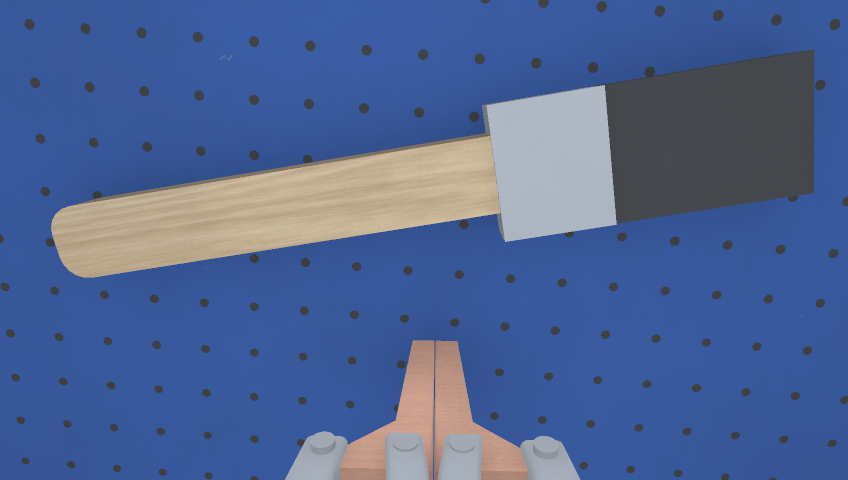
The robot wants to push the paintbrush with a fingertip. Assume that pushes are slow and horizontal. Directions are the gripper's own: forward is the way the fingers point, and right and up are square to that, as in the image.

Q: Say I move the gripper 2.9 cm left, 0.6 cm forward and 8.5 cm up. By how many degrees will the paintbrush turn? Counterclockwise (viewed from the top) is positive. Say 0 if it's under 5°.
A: -37
